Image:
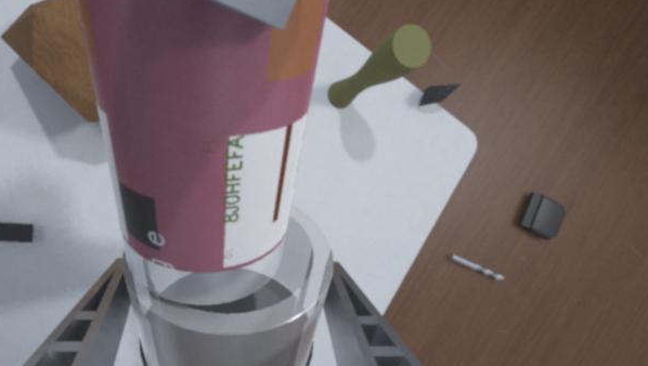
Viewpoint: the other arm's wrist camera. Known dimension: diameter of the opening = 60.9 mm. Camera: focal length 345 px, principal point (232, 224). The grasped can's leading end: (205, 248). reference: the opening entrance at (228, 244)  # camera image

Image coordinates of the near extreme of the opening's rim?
(231, 313)

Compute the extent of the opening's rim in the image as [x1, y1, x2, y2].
[142, 197, 313, 313]

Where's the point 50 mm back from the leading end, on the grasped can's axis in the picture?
(205, 106)

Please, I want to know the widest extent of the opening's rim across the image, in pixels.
171 px

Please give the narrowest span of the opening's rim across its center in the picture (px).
115 px

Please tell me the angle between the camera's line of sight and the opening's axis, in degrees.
48°

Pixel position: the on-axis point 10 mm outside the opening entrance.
(228, 222)

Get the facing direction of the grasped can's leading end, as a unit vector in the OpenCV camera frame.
[-0.05, 0.79, 0.61]

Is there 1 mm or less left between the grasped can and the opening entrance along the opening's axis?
yes

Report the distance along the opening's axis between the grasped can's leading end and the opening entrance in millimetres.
1.0 mm

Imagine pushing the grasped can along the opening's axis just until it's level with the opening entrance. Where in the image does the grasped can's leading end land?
(205, 250)

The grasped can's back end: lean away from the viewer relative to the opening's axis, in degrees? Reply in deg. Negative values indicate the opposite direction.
1

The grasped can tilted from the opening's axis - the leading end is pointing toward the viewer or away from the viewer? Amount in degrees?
toward, 1°

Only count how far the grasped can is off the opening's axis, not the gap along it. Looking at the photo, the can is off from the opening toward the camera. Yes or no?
Yes

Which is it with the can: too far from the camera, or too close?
Too close to the camera, 3.2 mm.
